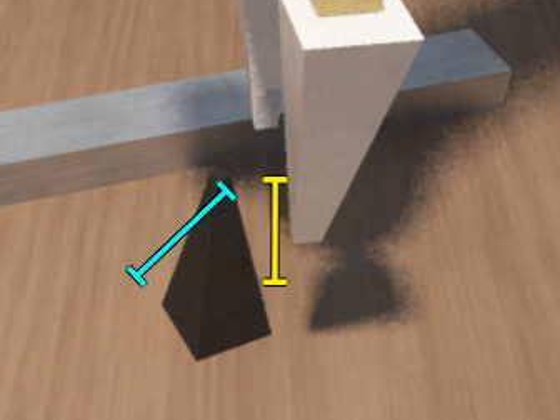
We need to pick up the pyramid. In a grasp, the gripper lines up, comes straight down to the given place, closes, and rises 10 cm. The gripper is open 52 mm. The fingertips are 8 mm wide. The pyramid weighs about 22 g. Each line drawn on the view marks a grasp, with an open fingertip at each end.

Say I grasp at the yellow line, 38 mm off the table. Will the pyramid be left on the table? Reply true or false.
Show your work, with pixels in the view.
Open fingertips: (274, 282) and (275, 179)
Way in: clear.
Between the pads: nothing. They close 5 mm to the side of it.
Answer: true
